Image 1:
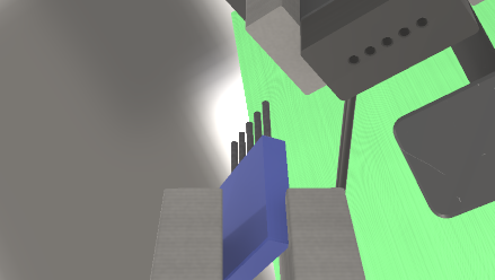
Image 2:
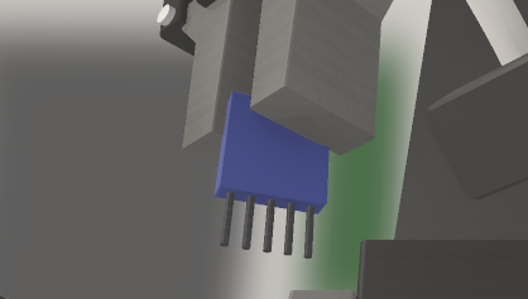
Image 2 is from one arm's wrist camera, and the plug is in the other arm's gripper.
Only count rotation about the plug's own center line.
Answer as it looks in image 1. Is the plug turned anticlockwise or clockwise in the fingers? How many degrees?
24 deg clockwise
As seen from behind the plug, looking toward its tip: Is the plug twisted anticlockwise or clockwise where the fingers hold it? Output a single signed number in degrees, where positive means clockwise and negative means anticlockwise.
24
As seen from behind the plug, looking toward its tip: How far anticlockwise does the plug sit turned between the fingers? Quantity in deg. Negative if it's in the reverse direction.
-24
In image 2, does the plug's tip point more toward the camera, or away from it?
Toward
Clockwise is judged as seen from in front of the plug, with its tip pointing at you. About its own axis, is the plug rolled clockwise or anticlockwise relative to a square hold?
Anticlockwise
